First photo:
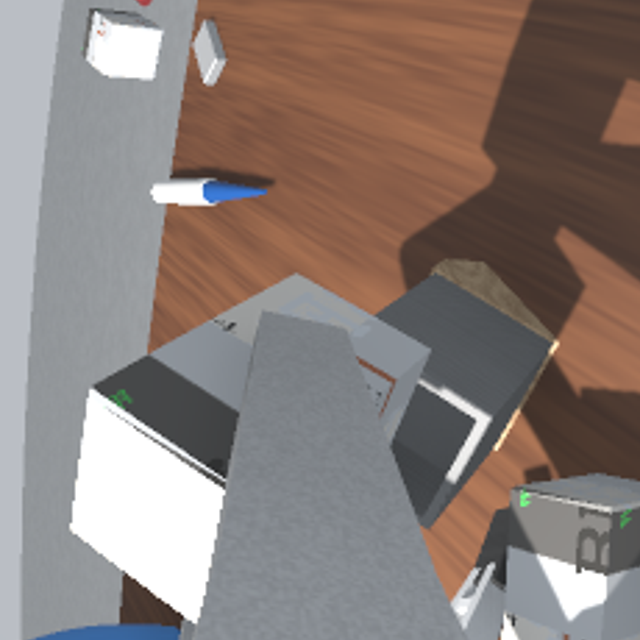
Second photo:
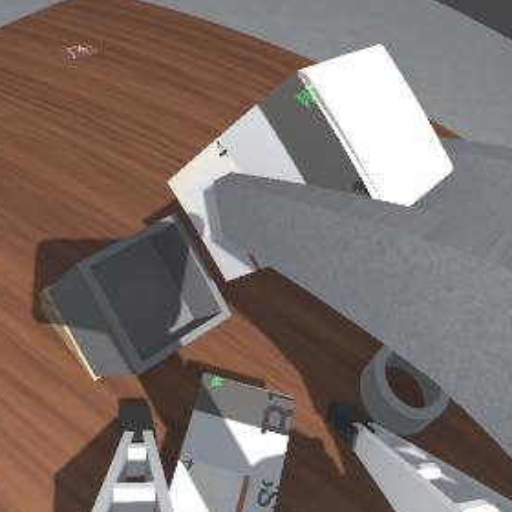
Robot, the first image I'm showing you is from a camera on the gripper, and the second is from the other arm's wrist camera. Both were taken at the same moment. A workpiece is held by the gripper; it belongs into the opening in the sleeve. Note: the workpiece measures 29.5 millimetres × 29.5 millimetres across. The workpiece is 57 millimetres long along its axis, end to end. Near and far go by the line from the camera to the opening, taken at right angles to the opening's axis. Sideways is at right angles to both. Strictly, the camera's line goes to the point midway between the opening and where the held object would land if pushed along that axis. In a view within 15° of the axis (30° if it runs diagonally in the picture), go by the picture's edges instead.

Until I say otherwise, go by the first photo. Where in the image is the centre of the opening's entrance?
(392, 434)
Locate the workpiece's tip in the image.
(341, 371)
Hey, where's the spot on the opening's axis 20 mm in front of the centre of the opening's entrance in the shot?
(349, 475)
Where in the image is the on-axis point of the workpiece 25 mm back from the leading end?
(270, 426)
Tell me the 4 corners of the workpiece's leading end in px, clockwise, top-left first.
(301, 277), (427, 349), (378, 461), (266, 391)
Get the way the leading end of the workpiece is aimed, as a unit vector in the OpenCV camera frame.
[0.54, -0.41, 0.73]
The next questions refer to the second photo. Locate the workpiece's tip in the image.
(235, 209)
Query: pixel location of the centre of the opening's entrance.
(159, 290)
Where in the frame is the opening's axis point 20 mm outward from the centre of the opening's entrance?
(189, 276)
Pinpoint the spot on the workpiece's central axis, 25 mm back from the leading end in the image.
(290, 177)
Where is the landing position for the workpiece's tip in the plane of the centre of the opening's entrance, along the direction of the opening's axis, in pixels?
(199, 230)
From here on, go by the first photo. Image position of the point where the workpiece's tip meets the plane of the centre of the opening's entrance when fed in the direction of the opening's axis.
(390, 334)
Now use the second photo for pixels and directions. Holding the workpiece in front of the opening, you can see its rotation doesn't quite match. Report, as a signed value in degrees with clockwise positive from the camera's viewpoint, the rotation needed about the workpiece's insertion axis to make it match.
+2 degrees
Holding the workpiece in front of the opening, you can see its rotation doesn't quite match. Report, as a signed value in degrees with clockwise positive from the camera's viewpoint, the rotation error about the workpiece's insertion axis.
-2 degrees
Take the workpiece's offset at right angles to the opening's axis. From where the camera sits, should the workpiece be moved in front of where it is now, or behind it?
in front
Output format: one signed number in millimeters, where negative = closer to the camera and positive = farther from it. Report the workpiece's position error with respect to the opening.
22
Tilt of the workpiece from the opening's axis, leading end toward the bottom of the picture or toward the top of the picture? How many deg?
0°
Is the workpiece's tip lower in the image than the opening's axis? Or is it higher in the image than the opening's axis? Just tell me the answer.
higher
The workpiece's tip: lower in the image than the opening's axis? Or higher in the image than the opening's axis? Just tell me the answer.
higher
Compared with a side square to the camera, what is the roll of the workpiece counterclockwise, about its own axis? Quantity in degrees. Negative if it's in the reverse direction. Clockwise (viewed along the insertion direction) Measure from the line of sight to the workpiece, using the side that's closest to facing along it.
0
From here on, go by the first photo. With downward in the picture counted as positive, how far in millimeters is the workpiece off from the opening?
-17 mm
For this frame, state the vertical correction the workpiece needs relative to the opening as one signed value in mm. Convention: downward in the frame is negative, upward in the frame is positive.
-17 mm
